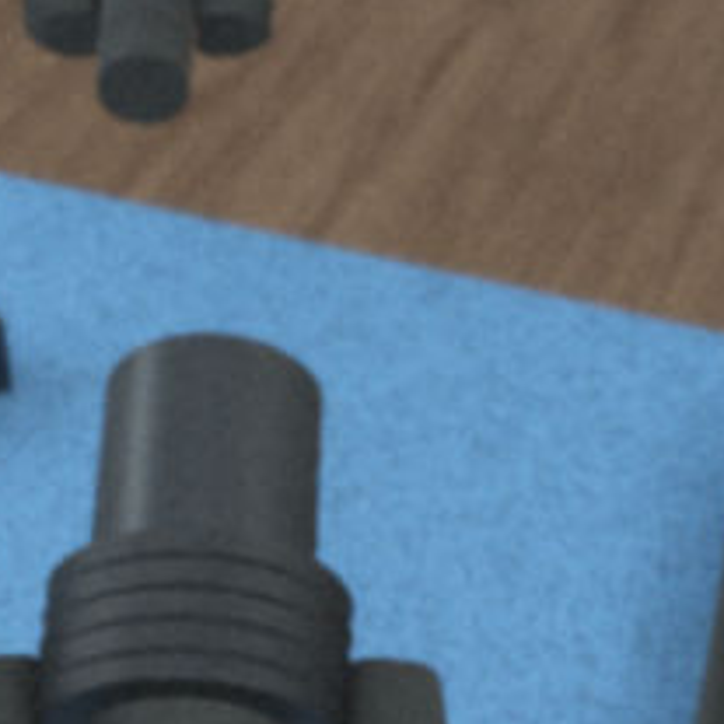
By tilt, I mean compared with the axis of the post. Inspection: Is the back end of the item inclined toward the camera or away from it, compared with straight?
The back end is inclined 2° away from the camera.
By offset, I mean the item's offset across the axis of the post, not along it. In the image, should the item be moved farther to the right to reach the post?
No
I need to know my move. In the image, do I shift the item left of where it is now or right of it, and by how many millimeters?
Left of it, 6 mm
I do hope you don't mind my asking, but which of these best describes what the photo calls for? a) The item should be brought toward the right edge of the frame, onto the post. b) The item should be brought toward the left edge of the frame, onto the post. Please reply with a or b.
b
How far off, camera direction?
1 mm too far from the camera.
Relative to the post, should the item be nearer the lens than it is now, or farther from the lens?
Nearer
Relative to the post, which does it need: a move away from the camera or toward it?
toward
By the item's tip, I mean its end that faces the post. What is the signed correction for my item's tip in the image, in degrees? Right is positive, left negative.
-2°
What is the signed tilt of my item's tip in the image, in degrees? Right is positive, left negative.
2°
